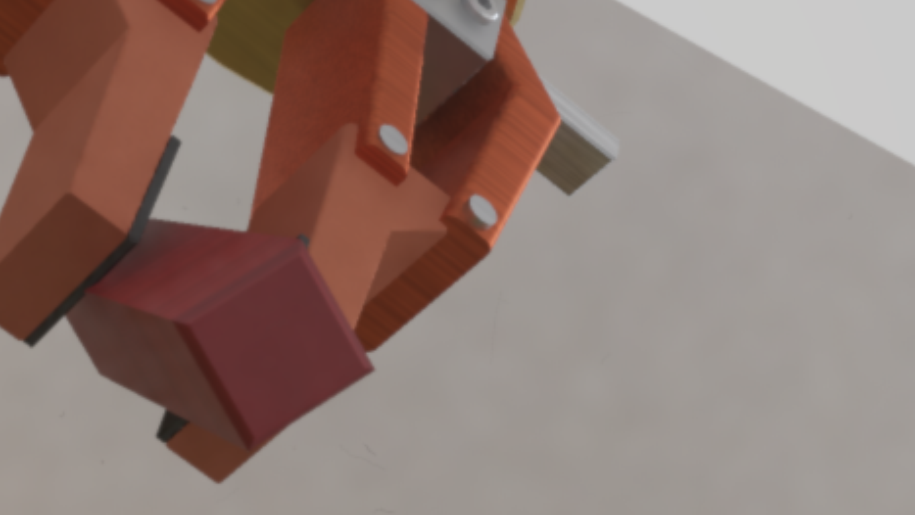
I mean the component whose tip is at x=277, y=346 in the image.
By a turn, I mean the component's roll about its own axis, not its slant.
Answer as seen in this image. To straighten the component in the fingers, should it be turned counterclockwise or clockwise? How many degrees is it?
23 degrees counterclockwise
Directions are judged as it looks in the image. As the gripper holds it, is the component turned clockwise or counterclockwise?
clockwise
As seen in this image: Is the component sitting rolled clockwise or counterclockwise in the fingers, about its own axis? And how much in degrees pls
23 degrees clockwise
